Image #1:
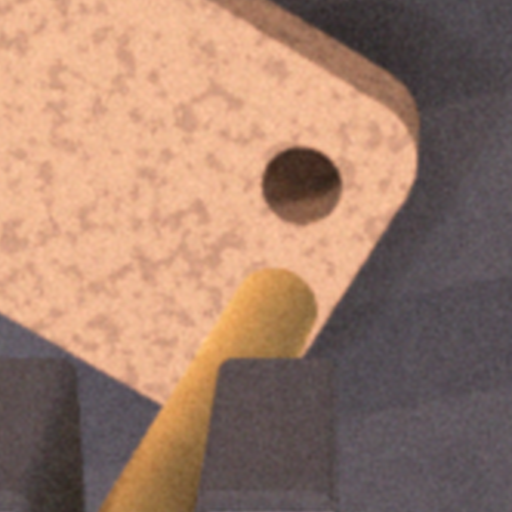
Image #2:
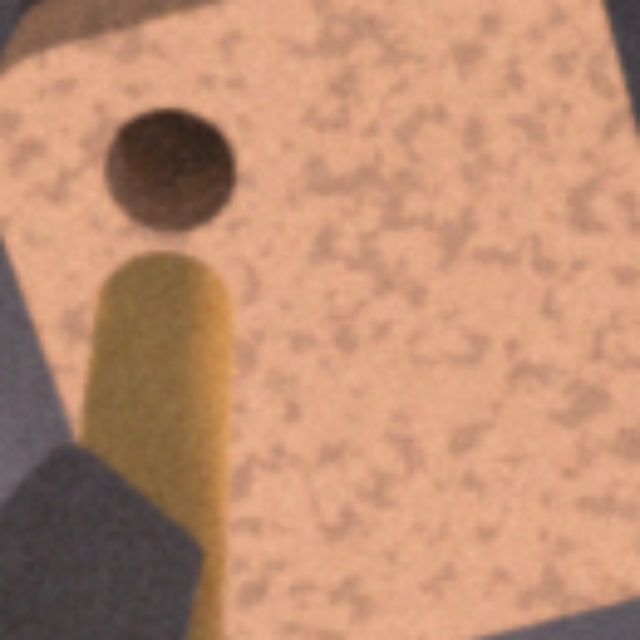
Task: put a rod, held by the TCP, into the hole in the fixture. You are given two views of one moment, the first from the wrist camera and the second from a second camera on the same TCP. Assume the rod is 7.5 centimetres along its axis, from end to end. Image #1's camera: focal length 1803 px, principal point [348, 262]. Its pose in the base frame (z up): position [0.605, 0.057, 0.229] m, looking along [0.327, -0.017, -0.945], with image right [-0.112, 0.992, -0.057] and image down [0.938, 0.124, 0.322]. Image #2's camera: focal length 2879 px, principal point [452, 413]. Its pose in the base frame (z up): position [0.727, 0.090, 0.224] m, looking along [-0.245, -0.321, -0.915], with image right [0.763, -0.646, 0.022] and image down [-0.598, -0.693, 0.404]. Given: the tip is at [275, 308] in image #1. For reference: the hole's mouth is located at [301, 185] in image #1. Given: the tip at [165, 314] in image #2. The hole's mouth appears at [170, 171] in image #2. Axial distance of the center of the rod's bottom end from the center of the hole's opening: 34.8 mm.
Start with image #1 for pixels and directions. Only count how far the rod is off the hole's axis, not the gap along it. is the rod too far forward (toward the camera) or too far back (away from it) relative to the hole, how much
too far back, 3.0 mm
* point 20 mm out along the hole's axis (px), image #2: [150, 265]
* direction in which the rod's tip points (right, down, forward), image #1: [0.13, -0.29, 0.95]
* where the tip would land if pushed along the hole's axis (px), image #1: [302, 210]
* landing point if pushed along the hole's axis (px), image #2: [197, 142]
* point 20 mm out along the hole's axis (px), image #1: [287, 236]
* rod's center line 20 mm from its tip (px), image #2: [152, 466]
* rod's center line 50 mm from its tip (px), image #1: [168, 506]
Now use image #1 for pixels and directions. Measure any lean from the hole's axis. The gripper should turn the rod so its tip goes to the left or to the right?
So the tip goes to the left.
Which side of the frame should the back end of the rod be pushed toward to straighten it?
Right
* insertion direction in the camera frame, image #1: [0.06, -0.32, 0.94]
